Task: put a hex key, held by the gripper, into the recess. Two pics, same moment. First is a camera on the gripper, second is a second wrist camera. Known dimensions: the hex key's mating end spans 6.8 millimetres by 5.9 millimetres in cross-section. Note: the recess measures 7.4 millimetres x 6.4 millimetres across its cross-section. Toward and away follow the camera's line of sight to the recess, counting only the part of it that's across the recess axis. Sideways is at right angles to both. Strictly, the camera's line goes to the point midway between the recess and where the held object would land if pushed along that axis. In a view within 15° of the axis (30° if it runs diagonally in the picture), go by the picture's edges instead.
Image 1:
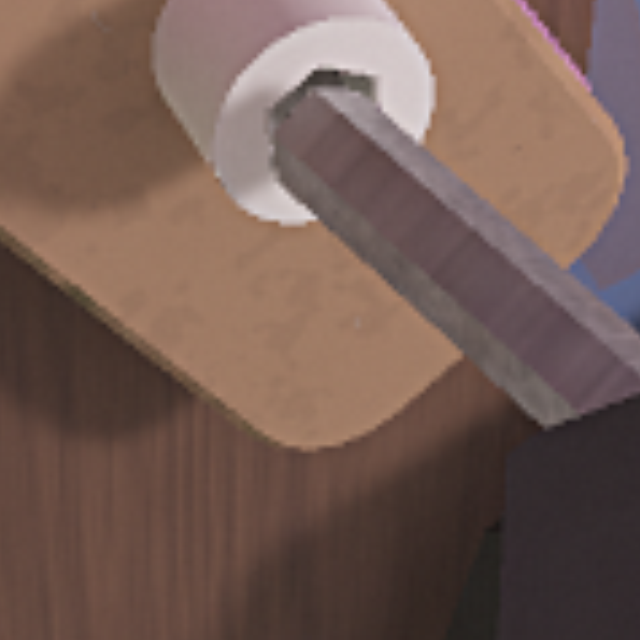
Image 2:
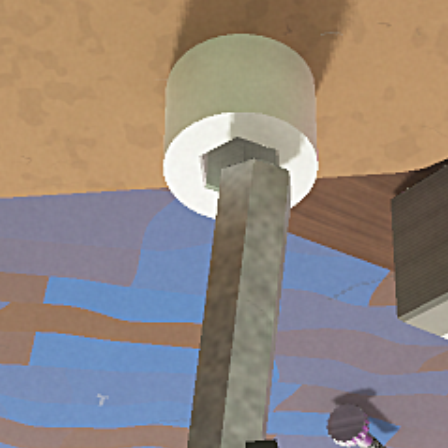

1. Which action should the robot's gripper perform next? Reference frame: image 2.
Tilt the hex key's rear end 6 degrees to the right and 10 degrees toward the viewer, pivoting on its tip. Move the hex key 1 mm to the left and 1 mm away from the viewer. Then guide it straight in.
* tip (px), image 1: (313, 132)
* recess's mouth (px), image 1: (324, 123)
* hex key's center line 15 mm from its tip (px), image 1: (477, 278)
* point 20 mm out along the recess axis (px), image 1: (479, 341)
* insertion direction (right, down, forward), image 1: [-0.45, -0.70, 0.55]
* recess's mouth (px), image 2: (240, 169)
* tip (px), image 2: (257, 177)
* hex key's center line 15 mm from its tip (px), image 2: (239, 331)
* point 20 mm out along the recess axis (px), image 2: (240, 355)
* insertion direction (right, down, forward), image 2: [0.01, -0.89, 0.46]
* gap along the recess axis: 2 mm
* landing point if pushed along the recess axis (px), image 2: (257, 163)
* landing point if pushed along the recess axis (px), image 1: (301, 116)

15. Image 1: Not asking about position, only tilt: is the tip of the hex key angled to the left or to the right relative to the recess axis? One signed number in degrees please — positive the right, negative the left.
-10

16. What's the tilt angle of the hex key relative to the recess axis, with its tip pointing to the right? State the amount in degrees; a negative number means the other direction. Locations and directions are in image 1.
-10
